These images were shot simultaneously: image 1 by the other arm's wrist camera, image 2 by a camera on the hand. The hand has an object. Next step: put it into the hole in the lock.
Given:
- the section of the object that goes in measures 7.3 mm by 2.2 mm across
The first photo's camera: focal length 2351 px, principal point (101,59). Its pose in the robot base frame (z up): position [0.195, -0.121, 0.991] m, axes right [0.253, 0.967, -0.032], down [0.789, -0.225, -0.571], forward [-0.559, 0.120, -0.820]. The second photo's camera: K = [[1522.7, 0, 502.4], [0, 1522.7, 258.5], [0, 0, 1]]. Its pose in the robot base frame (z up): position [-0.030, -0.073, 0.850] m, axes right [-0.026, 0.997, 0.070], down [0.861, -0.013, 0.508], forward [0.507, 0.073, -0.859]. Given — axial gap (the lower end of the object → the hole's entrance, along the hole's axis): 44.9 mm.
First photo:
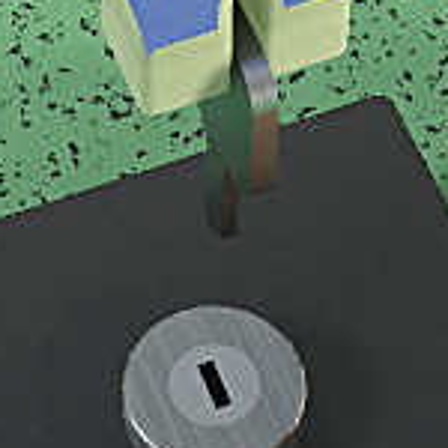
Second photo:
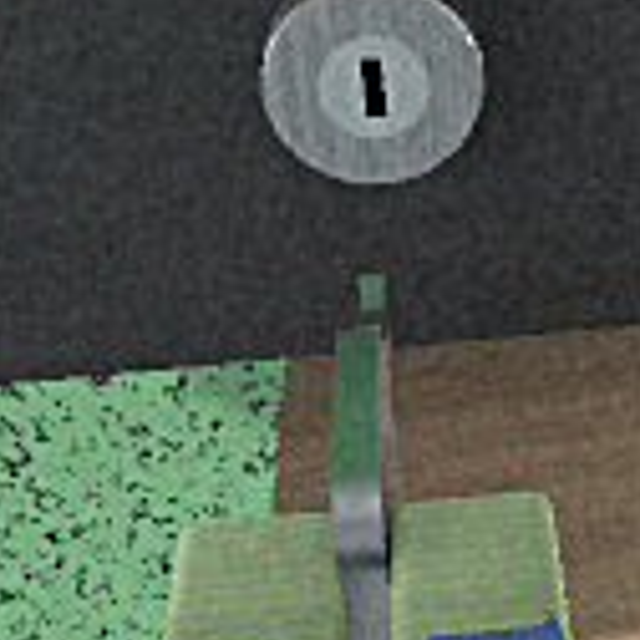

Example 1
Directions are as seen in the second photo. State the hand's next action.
It's lined up and straight, so push it straight in.
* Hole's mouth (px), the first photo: (214,384)
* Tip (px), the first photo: (218,226)
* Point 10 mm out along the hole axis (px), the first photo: (214,352)
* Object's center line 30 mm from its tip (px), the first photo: (222,96)
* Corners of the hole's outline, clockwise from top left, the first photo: (196,365), (212,360), (232,404), (216,409)
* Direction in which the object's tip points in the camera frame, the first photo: [0.02, 0.57, 0.82]
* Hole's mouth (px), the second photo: (373,87)
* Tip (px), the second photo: (373,283)
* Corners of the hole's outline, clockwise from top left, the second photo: (359,59), (380,57), (387,115), (366,117)
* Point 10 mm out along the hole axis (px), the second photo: (373,123)
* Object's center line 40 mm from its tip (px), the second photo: (376,573)
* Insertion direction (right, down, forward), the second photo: [-0.07, -0.51, 0.86]
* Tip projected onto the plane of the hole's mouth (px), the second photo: (374,87)
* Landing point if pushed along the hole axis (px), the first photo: (215,384)
